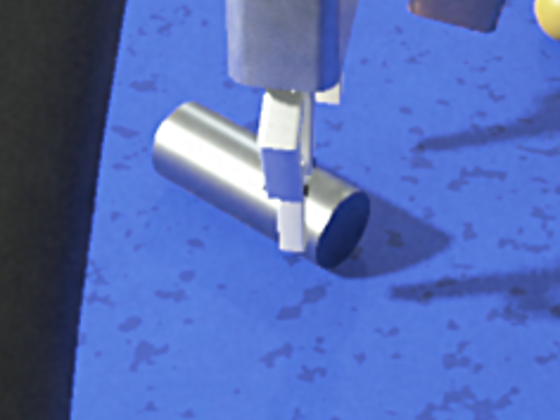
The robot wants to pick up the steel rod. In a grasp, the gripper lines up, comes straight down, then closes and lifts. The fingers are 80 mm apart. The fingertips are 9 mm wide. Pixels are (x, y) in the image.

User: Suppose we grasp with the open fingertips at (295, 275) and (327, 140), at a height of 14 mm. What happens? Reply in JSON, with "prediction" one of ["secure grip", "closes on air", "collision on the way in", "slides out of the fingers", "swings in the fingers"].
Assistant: {"prediction": "swings in the fingers"}
